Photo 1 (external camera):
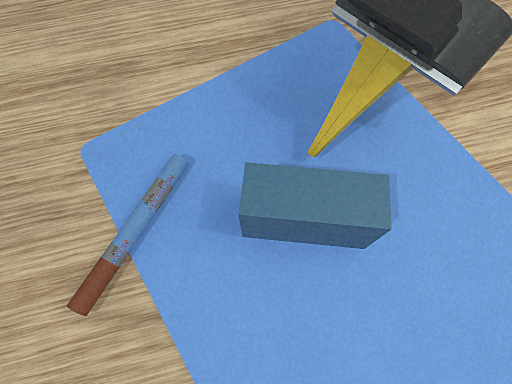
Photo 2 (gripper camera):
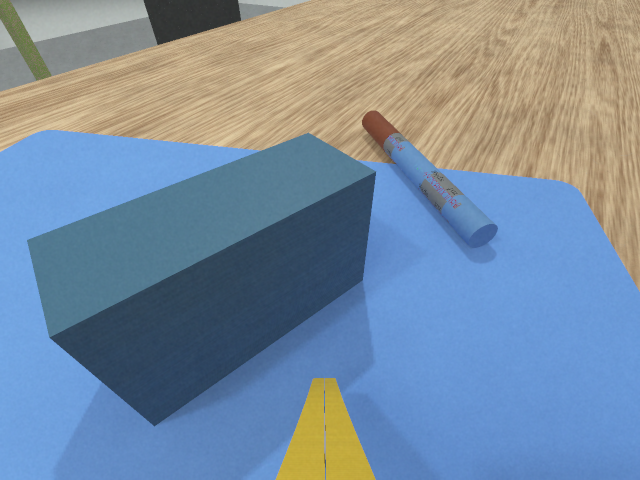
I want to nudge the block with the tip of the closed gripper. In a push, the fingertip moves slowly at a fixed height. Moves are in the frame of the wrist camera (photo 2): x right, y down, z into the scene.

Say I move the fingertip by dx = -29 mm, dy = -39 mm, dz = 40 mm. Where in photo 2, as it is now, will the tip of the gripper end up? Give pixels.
(255, 255)

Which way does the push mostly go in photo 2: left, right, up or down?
up

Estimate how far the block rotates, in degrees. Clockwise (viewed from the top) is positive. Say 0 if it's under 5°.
-30
